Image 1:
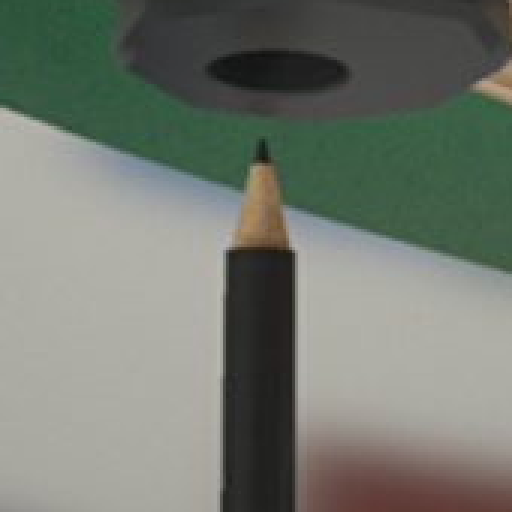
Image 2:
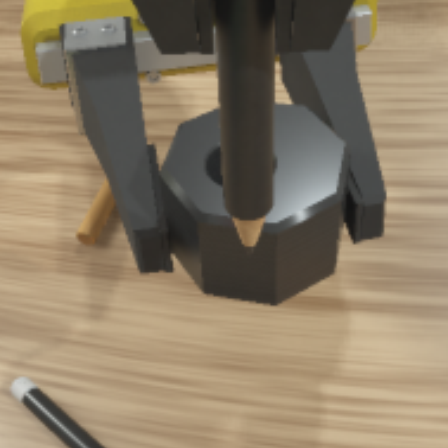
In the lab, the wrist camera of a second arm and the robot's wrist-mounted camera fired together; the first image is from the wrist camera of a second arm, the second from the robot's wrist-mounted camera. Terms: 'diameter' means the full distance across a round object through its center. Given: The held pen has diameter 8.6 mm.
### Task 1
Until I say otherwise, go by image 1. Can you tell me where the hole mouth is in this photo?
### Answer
x=277, y=75
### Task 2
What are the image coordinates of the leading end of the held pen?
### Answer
x=262, y=138
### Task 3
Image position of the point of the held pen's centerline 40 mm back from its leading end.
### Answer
x=258, y=472
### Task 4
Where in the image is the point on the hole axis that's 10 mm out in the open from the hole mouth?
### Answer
x=276, y=172
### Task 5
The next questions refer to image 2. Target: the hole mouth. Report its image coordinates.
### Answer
x=240, y=163
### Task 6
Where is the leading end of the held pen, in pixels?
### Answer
x=249, y=253
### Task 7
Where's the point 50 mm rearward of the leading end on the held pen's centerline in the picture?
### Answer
x=245, y=32
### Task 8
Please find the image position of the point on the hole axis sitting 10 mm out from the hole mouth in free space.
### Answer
x=239, y=126
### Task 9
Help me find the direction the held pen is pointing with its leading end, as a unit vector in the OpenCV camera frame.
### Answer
[0.01, 0.82, 0.57]
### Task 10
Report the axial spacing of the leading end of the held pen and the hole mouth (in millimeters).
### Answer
0 mm
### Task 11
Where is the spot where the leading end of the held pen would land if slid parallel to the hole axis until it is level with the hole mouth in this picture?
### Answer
x=249, y=254
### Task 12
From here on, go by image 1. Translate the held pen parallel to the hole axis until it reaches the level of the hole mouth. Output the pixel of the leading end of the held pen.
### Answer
x=262, y=137
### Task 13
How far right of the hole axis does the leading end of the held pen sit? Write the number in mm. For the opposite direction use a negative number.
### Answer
-1
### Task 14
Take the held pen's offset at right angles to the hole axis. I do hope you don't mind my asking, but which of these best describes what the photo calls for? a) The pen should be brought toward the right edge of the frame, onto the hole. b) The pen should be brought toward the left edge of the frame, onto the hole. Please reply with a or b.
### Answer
a
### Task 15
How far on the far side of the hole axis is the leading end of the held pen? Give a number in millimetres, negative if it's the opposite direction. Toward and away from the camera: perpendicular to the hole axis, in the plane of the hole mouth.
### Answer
+24
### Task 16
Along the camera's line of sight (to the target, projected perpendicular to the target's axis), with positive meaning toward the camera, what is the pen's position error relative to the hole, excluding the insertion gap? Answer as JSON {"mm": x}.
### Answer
{"mm": -24}
